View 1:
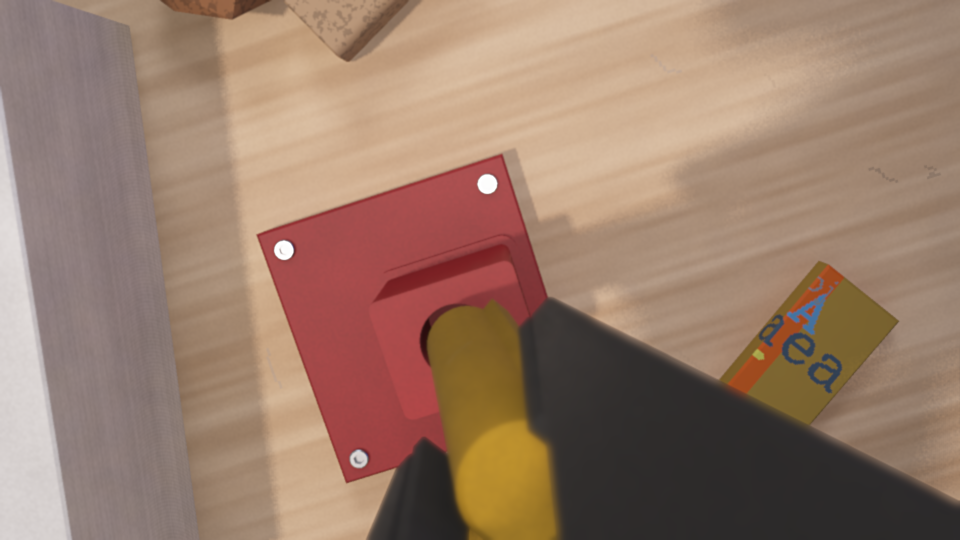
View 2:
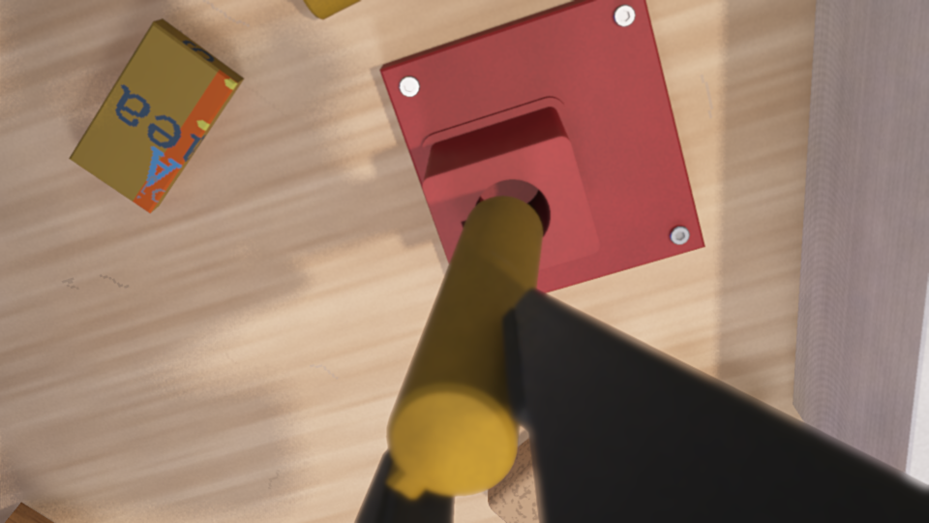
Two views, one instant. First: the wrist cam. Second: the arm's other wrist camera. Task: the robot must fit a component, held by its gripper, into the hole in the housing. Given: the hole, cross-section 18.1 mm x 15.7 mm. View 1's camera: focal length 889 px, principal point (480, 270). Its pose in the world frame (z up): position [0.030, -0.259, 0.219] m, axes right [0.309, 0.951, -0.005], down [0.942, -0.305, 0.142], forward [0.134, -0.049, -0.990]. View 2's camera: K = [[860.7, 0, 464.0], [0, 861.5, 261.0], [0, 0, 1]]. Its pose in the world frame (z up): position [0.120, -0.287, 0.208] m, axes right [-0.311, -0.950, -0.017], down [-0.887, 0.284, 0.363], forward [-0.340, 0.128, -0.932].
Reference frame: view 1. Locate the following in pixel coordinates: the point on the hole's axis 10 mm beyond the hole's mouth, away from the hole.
(456, 352)
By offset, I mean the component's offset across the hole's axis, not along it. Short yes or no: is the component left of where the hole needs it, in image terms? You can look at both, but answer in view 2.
Yes
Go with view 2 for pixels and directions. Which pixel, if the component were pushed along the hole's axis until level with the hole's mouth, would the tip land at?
(502, 221)
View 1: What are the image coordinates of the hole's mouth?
(458, 341)
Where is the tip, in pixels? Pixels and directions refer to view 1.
(466, 344)
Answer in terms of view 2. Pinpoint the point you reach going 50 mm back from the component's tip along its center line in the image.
(474, 349)
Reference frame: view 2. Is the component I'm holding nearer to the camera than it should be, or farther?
It's farther than it should be.
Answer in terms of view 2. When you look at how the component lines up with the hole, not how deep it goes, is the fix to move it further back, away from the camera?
No
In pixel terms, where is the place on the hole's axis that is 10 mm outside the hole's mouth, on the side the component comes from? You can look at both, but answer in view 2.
(513, 232)
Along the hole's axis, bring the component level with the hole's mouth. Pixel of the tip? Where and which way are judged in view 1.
(467, 336)
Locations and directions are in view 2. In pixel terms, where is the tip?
(503, 232)
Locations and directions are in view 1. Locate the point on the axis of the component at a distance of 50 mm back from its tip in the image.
(497, 422)
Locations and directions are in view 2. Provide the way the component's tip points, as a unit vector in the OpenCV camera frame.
[0.13, -0.36, 0.92]
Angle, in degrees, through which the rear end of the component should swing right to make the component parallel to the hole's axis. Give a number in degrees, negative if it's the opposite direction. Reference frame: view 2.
+6
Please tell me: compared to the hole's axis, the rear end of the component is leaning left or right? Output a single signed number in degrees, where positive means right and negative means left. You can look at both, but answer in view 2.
-6
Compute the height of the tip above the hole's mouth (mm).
6.8 mm
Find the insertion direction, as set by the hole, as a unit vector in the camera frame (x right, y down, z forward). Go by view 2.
[0.02, -0.36, 0.93]
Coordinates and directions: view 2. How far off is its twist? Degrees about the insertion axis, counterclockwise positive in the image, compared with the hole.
+32
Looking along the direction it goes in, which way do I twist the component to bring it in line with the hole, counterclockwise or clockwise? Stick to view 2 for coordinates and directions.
Twist it 32° clockwise.
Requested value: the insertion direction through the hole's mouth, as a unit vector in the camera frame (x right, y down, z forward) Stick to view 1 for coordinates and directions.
[0.01, -0.14, 0.99]
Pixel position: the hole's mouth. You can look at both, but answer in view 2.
(512, 216)
